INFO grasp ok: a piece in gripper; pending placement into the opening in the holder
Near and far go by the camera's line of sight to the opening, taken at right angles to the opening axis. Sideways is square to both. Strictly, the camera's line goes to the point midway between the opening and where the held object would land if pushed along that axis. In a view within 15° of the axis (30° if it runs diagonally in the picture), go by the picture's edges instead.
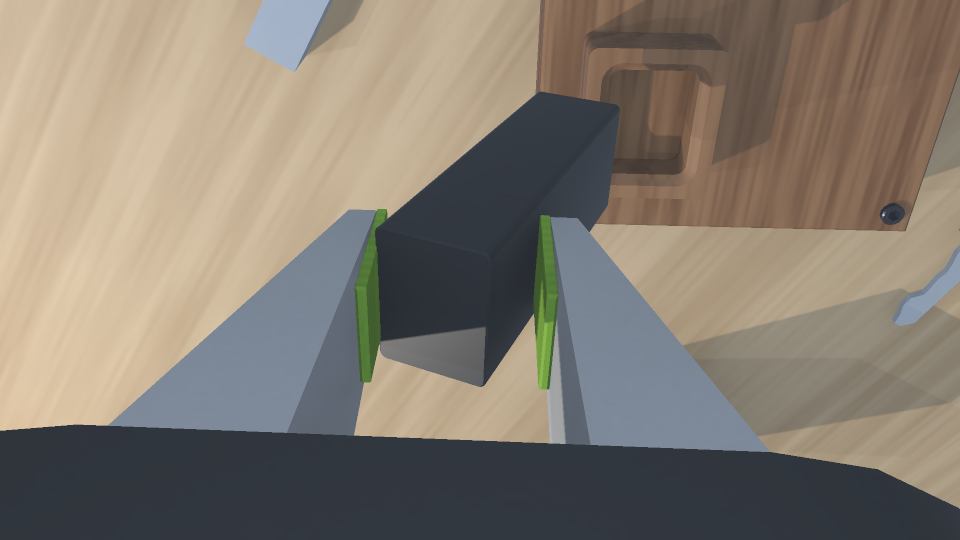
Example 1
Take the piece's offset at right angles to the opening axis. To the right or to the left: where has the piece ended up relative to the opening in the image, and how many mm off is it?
To the left, 16.3 mm

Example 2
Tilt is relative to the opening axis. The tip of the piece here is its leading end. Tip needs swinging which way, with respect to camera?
Toward the camera.

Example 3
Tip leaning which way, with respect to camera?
Away from the camera.

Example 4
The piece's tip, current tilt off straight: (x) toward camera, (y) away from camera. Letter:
y

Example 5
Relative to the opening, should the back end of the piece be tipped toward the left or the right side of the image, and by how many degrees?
Toward the right side, 21 degrees

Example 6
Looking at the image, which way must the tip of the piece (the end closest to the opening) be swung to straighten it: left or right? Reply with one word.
left

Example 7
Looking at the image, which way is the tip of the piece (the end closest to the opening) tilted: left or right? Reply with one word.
right

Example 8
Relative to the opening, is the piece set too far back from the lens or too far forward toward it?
Too far forward toward the lens, 9.9 mm.

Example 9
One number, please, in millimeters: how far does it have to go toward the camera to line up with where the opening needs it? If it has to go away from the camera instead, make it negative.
-9.9 mm

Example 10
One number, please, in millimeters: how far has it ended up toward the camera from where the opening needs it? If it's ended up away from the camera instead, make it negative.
+9.9 mm
